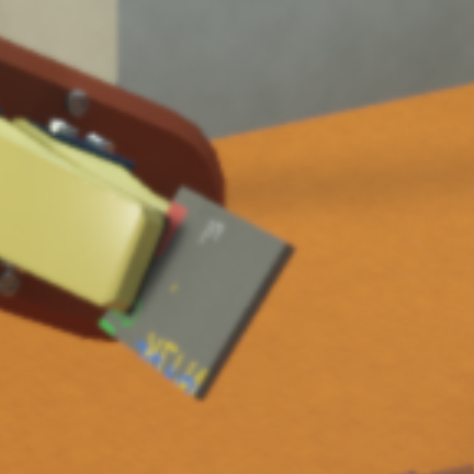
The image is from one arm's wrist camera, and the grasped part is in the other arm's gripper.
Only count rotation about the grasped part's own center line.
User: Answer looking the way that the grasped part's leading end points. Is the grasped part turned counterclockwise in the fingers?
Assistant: yes

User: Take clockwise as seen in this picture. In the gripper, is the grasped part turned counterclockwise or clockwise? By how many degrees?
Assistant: clockwise, 9 deg

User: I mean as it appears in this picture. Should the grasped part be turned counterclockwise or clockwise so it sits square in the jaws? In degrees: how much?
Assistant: counterclockwise, 9 deg

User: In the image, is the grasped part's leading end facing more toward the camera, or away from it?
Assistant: toward
